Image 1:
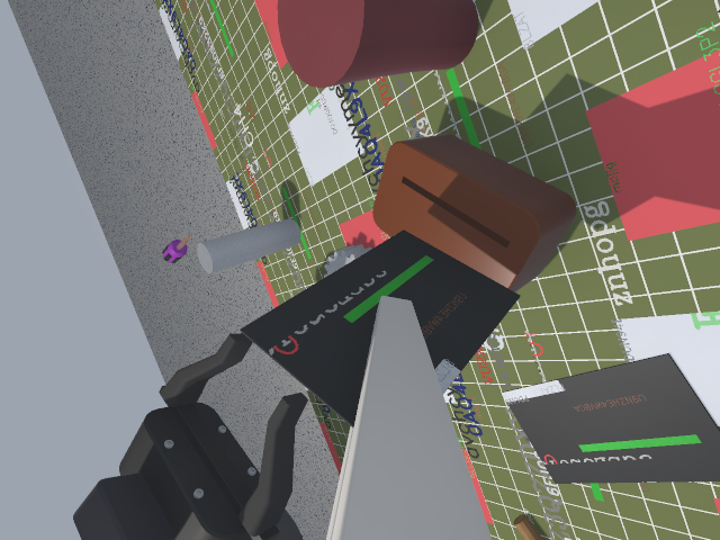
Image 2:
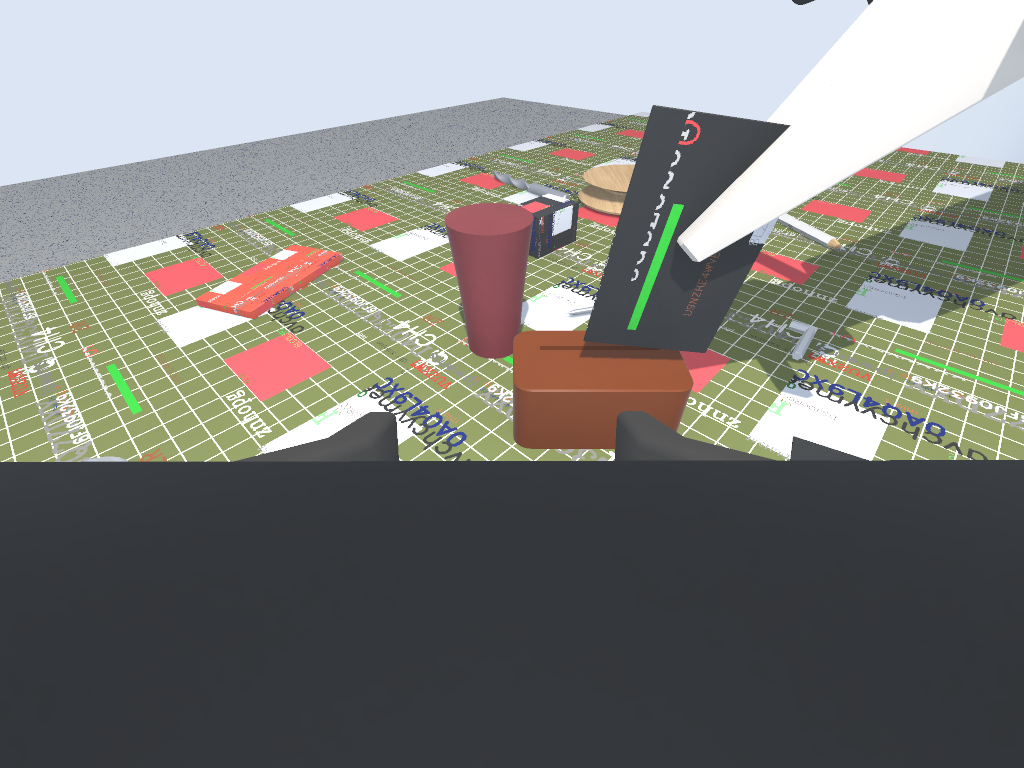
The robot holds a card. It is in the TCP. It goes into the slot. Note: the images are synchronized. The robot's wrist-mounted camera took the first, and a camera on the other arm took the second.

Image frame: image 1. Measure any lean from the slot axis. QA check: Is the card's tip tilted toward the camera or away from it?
The tip is tilted 3.4° away from the camera.
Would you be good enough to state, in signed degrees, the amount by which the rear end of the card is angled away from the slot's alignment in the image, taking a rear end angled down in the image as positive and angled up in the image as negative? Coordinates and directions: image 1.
+7.0°
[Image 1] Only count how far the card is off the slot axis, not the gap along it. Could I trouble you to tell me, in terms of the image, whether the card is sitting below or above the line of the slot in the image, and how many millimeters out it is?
Below, 20.4 mm
